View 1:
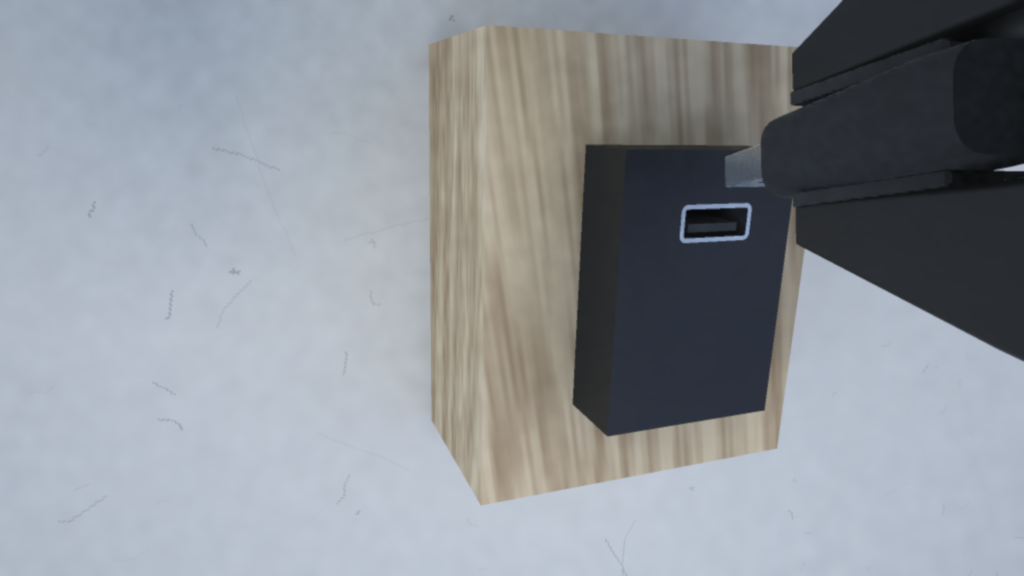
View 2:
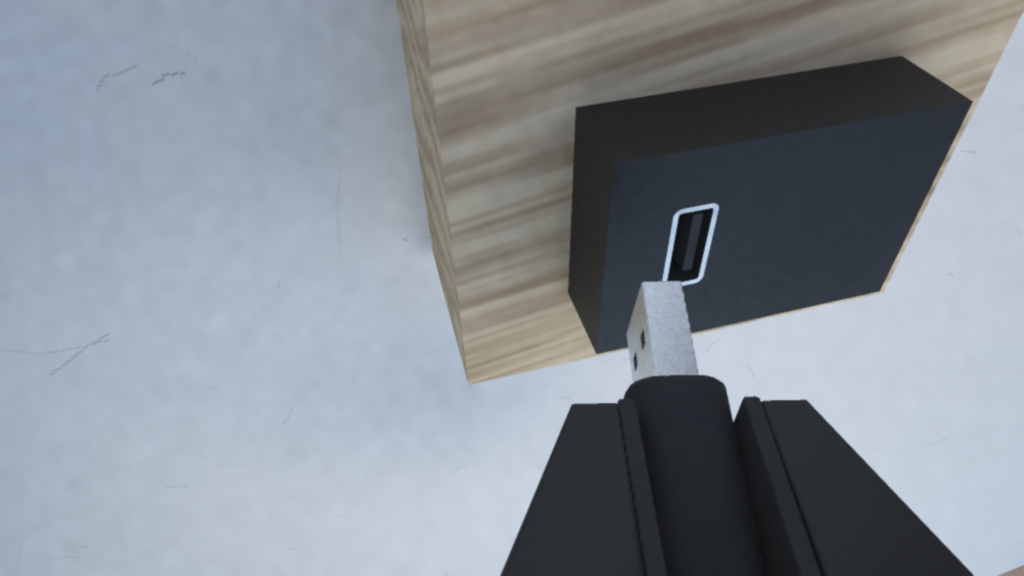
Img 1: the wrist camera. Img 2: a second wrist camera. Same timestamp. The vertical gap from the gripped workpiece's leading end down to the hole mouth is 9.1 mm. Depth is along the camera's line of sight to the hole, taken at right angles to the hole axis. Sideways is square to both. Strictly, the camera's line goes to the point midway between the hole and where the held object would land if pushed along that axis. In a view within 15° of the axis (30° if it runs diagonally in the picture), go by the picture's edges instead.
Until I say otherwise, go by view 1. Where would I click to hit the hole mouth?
(716, 222)

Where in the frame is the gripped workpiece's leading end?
(762, 171)

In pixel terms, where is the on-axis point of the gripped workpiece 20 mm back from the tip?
(849, 146)

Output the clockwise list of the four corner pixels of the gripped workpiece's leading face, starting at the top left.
(723, 156), (800, 155), (801, 186), (724, 187)

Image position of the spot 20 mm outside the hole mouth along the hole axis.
(808, 246)

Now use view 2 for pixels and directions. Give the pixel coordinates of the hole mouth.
(688, 247)

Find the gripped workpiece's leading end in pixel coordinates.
(652, 308)

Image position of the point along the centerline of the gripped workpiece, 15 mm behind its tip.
(671, 428)

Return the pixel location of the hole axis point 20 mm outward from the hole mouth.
(768, 361)

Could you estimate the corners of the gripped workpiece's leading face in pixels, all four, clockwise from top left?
(641, 280), (681, 279), (661, 332), (625, 333)

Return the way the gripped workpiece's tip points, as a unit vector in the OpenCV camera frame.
[-0.02, -0.83, 0.55]

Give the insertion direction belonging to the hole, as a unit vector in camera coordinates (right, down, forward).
[-0.25, -0.67, 0.70]

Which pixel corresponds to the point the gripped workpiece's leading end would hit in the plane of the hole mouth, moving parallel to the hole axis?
(623, 259)

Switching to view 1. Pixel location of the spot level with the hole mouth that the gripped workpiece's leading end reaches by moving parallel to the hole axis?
(723, 166)

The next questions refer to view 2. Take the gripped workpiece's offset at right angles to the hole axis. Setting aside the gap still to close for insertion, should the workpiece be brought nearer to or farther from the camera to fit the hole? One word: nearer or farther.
farther

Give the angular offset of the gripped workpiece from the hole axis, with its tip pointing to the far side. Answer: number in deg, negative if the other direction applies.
-4

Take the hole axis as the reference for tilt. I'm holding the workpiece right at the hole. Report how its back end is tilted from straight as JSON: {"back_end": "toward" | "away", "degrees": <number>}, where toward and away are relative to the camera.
{"back_end": "away", "degrees": 4}

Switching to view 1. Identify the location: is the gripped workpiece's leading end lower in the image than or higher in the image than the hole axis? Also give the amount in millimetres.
9.0 mm higher
